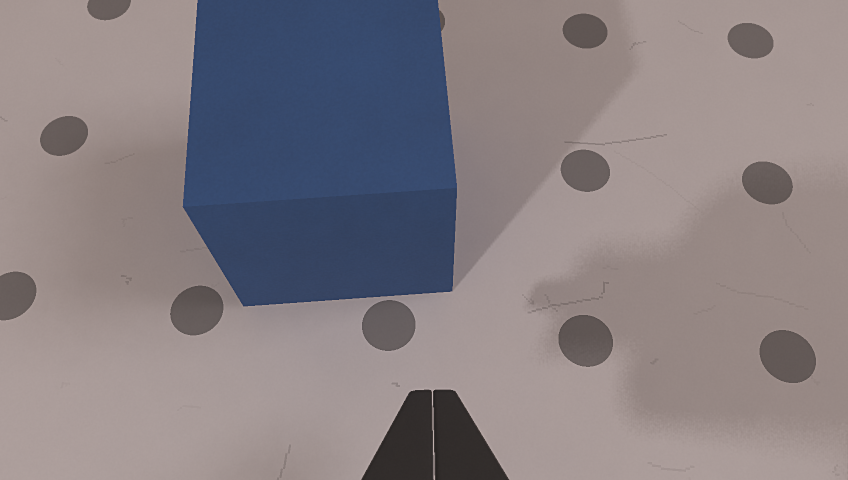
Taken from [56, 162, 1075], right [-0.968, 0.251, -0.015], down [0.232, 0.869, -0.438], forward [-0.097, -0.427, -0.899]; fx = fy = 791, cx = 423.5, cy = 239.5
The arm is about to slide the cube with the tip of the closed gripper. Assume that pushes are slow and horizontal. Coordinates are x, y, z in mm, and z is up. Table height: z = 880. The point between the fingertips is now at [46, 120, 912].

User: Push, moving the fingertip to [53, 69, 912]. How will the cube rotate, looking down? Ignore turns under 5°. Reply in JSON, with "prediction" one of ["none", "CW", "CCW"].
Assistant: {"prediction": "none"}

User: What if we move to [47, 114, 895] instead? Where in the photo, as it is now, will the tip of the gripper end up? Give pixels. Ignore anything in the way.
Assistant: [421, 389]
